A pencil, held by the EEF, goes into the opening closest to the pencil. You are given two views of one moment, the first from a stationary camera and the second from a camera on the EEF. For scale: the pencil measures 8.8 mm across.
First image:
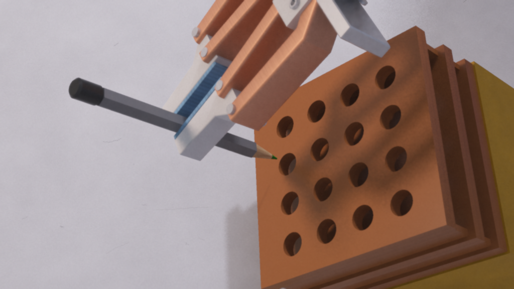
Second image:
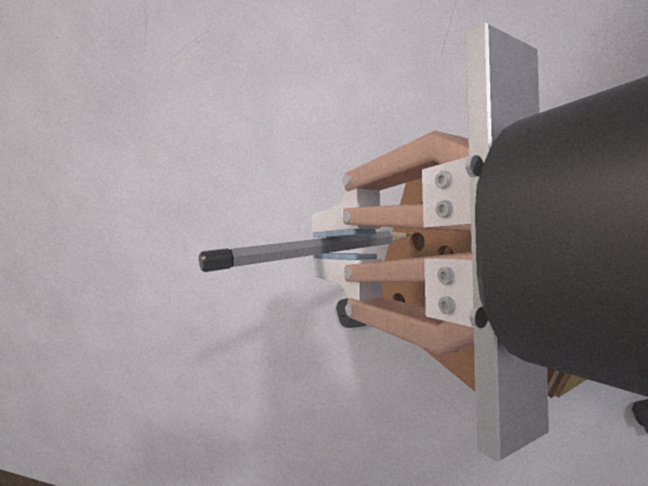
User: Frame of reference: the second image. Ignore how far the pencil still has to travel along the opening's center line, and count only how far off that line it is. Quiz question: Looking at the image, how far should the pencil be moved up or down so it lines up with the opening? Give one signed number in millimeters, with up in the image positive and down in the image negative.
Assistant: -4.5 mm
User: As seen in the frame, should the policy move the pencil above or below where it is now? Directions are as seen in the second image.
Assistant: Below
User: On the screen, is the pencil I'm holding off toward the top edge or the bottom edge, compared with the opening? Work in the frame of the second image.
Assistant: top
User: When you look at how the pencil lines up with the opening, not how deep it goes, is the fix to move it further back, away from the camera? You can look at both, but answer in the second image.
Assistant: No
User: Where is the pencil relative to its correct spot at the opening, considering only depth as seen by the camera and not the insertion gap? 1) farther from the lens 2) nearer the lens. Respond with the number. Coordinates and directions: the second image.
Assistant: 1
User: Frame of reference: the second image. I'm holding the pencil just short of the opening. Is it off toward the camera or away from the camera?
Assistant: It's off away from the camera.
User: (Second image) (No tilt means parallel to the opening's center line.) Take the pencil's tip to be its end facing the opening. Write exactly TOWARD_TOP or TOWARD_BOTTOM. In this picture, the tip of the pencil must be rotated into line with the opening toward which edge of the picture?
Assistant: TOWARD_BOTTOM
